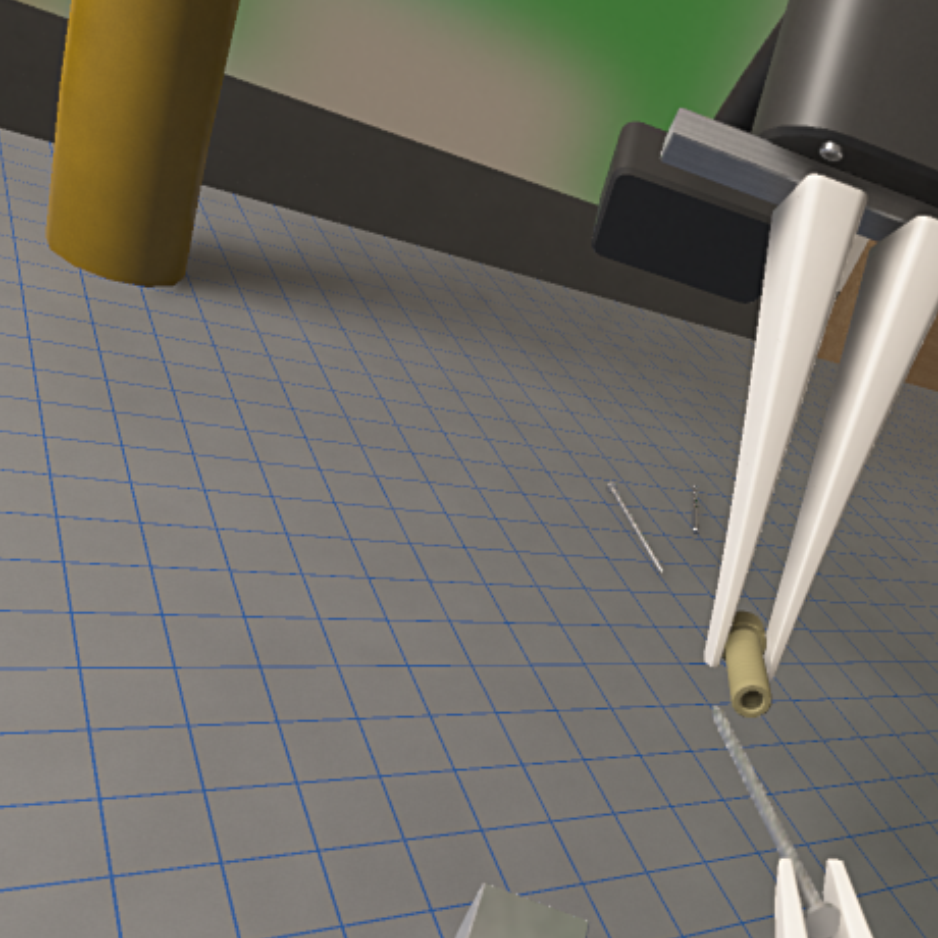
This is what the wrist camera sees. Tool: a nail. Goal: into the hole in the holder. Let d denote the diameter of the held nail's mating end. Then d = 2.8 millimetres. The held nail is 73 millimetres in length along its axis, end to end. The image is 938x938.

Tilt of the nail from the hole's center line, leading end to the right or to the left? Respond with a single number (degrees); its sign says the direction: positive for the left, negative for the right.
10

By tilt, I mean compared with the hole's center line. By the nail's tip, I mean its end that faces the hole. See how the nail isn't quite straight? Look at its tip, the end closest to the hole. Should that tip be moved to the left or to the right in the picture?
Right

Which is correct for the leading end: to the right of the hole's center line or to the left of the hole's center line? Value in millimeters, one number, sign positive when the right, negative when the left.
-8

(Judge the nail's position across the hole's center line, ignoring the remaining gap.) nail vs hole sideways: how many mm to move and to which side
8 mm, right

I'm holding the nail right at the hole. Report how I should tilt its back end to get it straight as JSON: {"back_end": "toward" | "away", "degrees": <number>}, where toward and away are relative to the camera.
{"back_end": "away", "degrees": 3}

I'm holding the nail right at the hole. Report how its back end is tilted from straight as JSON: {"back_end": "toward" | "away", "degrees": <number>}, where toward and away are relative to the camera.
{"back_end": "toward", "degrees": 3}

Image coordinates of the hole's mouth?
(751, 701)

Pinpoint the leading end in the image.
(714, 706)

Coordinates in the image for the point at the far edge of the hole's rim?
(753, 710)

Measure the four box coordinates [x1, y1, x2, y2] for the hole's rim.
[741, 692, 762, 710]

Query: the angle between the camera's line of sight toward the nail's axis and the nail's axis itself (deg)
30

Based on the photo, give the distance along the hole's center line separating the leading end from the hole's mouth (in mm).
2

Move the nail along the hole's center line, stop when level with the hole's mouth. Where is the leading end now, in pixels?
(713, 702)

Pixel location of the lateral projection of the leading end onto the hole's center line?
(752, 705)

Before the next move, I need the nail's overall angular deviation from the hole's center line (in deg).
11
